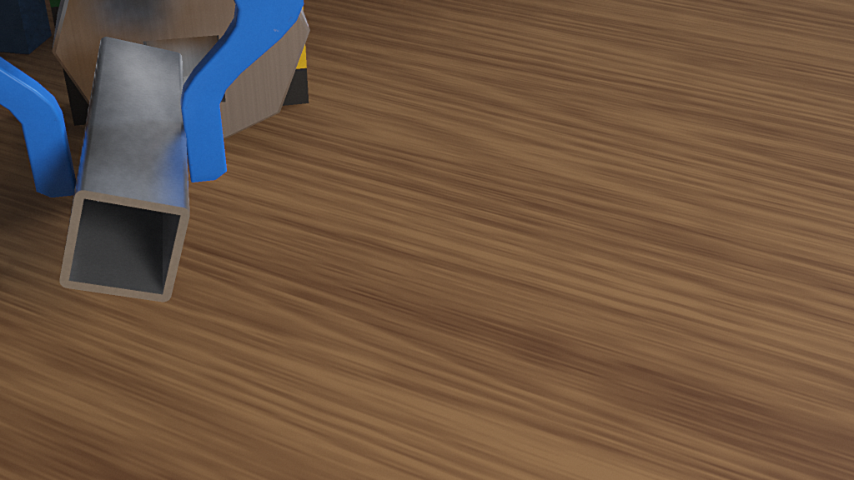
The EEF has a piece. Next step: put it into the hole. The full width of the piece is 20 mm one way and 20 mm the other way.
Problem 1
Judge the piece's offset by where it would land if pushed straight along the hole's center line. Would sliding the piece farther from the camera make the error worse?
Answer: No

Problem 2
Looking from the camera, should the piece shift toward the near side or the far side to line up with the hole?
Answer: Far side

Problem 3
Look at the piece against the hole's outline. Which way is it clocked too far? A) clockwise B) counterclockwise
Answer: A

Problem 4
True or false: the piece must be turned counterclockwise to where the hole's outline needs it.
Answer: True

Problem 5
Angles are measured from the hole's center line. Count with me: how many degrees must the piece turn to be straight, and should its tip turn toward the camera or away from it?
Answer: 5 degrees, toward the camera.

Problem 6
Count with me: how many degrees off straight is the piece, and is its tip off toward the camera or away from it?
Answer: 5 degrees, away from the camera.

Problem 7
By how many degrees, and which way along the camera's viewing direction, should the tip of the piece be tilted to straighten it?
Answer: 5° toward the camera

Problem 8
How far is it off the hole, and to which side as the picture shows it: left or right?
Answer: 13.1 mm to the left

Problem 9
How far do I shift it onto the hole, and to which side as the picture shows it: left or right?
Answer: 13.1 mm to the right

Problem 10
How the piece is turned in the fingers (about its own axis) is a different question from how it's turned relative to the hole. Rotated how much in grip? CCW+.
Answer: -18°

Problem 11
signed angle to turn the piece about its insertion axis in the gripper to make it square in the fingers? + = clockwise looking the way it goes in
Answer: -18°
